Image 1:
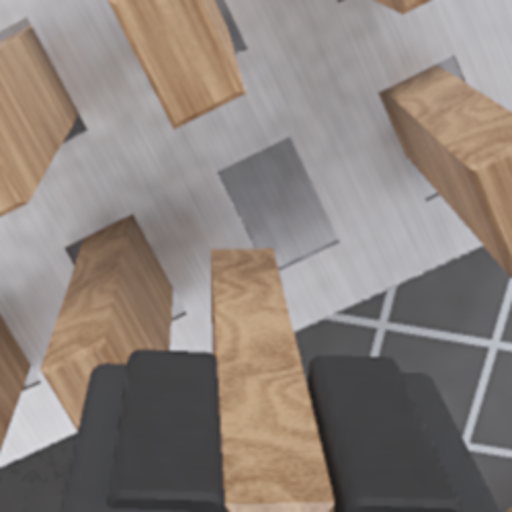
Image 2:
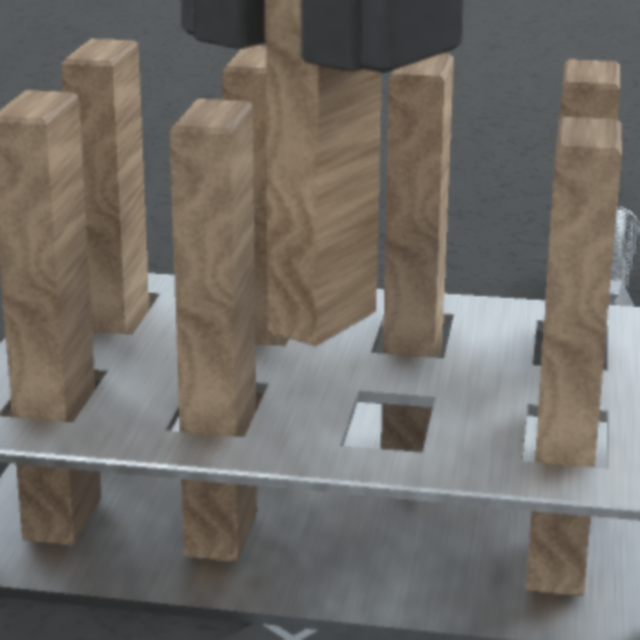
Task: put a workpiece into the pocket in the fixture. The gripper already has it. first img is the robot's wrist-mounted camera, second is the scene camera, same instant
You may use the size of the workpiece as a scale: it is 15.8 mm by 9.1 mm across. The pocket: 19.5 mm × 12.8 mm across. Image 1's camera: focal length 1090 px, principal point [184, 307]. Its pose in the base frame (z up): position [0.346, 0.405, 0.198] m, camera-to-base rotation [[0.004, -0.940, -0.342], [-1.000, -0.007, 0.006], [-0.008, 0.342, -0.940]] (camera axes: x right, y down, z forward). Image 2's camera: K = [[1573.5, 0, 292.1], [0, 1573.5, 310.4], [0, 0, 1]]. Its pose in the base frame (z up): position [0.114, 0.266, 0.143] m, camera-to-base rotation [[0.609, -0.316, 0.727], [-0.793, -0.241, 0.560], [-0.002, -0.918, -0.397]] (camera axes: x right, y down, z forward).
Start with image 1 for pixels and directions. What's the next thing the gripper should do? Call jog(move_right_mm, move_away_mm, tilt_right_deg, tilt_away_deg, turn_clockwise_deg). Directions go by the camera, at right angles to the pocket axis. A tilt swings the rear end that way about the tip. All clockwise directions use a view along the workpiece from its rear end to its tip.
jog(8.4, -7.5, 0, 0, -26)
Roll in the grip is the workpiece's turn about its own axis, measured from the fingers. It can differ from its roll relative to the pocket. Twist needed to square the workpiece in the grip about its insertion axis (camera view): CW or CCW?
CW
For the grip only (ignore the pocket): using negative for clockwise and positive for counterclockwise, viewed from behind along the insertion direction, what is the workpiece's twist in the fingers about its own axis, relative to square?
3°
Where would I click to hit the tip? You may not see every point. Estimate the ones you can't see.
[241, 298]
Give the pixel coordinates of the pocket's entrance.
[279, 207]
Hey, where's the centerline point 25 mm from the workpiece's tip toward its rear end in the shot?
[250, 363]
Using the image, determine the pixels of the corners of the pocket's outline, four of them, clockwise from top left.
[216, 172], [289, 136], [340, 242], [268, 276]
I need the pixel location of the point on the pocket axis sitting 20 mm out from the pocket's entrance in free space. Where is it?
[289, 243]
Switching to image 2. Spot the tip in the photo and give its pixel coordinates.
[323, 324]
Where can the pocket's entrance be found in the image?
[389, 420]
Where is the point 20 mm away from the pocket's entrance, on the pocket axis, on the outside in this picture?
[392, 305]
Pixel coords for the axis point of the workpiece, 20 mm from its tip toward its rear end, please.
[323, 201]
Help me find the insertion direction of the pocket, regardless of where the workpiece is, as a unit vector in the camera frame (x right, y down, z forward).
[0.00, 0.92, 0.40]
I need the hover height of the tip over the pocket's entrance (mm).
18
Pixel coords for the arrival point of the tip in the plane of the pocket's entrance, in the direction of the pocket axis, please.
[322, 429]
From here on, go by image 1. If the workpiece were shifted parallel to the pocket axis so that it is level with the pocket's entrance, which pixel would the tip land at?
[237, 261]
